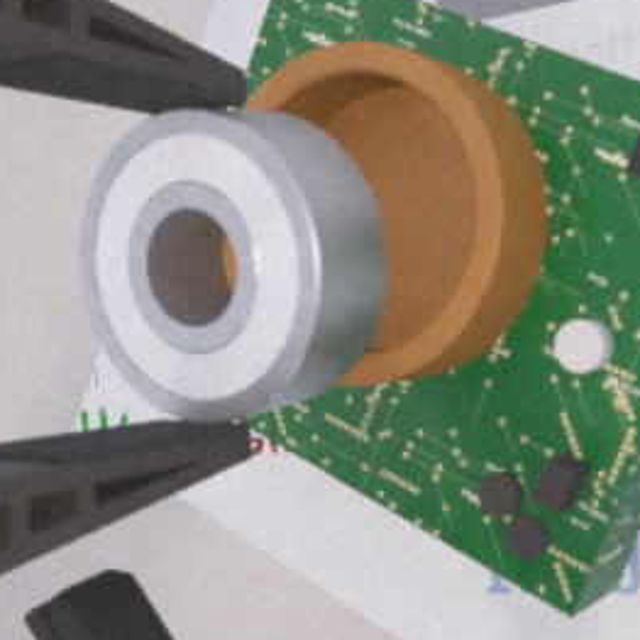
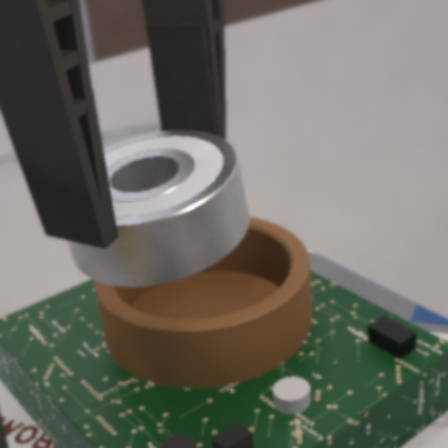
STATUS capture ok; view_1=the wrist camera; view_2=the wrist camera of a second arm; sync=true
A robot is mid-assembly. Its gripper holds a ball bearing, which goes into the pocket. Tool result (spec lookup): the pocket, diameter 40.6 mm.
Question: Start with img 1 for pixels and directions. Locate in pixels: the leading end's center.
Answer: [265, 258]
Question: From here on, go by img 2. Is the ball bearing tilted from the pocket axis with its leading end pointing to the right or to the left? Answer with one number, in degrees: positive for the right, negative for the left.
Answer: 6
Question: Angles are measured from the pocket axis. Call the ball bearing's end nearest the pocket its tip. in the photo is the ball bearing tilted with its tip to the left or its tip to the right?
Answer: right
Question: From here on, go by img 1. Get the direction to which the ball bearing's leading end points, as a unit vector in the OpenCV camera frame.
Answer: [0.48, -0.10, 0.87]
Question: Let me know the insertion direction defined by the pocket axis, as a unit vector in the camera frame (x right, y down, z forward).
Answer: [0.44, 0.00, 0.90]
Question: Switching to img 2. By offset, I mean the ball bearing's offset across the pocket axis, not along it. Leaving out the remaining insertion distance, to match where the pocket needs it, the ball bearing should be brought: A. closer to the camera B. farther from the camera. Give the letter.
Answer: B
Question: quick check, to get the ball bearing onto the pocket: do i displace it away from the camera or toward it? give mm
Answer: away from the camera, 2.3 mm
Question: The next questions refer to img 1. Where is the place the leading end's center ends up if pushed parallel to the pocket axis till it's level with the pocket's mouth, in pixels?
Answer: [315, 260]
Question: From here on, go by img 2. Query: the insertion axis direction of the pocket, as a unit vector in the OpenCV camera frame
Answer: [0.15, 0.93, 0.33]
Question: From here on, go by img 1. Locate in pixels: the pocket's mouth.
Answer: [345, 213]
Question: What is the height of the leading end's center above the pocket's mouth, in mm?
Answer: 11.7 mm
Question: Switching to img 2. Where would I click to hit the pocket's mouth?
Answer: [201, 265]
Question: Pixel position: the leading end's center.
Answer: [159, 230]
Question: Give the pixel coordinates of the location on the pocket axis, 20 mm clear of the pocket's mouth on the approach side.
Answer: [191, 187]
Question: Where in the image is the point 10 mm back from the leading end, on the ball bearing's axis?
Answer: [149, 192]
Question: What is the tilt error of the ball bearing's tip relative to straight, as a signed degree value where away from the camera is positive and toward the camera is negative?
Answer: +3°
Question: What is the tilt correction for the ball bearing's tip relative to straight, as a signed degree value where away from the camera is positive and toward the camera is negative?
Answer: -3°
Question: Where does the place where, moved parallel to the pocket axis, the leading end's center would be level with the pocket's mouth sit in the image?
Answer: [166, 275]
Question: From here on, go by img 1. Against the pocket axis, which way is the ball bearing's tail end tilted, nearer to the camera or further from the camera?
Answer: Further
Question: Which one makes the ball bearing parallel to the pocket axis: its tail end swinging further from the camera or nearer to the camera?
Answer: Nearer
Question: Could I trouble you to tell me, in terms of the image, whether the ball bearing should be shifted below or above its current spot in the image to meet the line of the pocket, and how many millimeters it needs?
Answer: Above, 7.0 mm
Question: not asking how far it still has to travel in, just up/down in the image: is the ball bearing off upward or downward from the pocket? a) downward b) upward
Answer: a
